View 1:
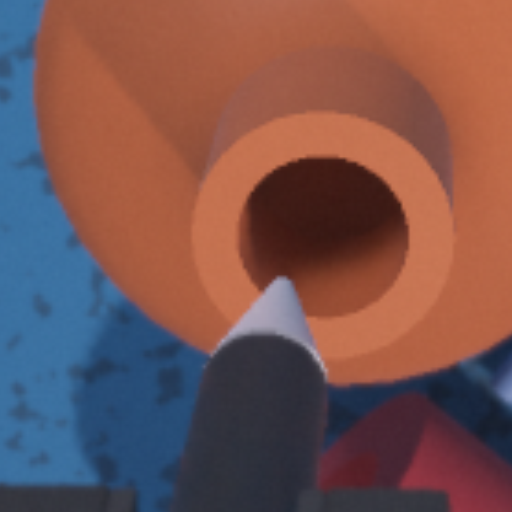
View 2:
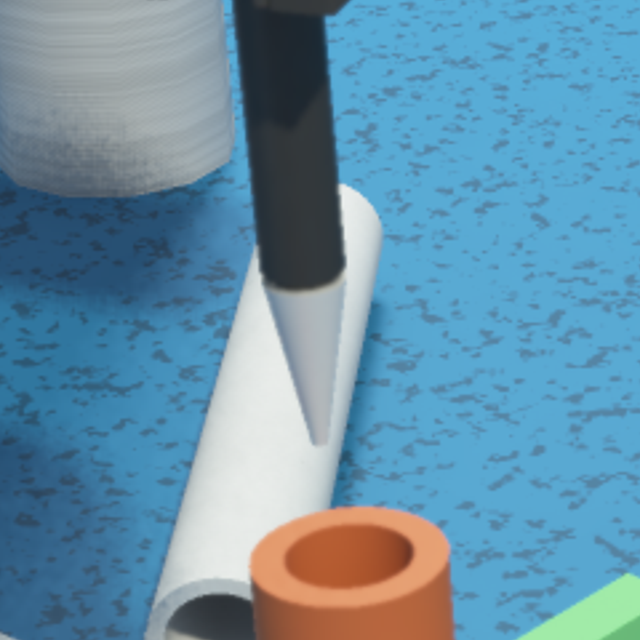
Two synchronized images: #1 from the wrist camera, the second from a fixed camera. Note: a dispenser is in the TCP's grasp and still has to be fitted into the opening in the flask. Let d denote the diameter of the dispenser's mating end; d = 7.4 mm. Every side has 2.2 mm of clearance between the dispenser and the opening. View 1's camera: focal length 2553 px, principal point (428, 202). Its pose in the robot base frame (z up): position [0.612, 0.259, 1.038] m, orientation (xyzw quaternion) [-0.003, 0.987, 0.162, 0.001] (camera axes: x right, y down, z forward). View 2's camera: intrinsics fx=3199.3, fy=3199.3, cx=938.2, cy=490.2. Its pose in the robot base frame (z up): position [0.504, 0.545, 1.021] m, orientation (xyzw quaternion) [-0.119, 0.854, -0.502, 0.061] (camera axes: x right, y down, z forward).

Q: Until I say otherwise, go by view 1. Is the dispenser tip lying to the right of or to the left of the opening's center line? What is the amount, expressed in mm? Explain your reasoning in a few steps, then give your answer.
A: Leading end at (282, 288), opening at (323, 237)
Gap along the axis ≈ 11.1 mm
Pushed straight in, it lands at (291, 231)
Its miss has a component of 32.1 px to the left
Scale that way ≈ 14.65 px/mm
Offset = 32.1 / 14.65 = 2.2 mm
So: Left, 2.2 mm
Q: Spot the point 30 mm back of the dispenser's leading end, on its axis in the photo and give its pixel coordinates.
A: (247, 486)
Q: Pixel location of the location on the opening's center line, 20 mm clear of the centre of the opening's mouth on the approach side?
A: (309, 346)
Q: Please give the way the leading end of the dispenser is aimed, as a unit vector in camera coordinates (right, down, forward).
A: [0.01, -0.32, 0.95]
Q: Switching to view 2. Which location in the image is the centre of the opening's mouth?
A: (349, 555)
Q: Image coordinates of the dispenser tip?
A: (319, 442)
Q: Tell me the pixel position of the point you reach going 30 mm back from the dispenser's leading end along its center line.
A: (290, 130)
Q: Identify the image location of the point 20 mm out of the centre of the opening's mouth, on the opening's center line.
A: (332, 358)
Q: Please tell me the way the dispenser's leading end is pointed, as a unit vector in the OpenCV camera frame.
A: [-0.01, 0.87, 0.49]
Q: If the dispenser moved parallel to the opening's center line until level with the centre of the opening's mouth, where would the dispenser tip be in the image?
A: (329, 549)
